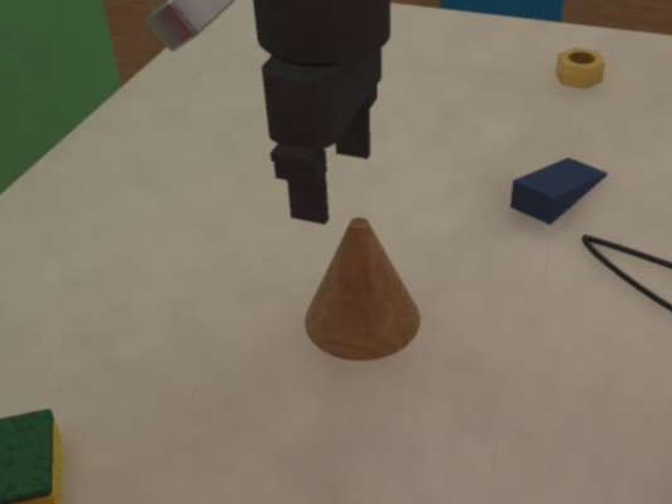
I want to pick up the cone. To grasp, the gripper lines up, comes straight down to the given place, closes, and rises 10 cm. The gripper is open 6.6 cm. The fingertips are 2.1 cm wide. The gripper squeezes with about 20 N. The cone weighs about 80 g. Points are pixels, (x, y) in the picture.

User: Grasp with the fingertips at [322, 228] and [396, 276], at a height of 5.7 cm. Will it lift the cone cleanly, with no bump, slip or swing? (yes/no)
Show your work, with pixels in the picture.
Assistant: Way in: clear.
The fingers overlap it by 2.1 cm from their tips.
Width at the pads: 2.7 cm
Once gripped, the pads press on it about 20° from head-on.
Weight: about 80 g
Center of mass: [361, 293], 0.1 cm horizontally from the middle of where it's gripped
The pads can hold that.
Answer: yes
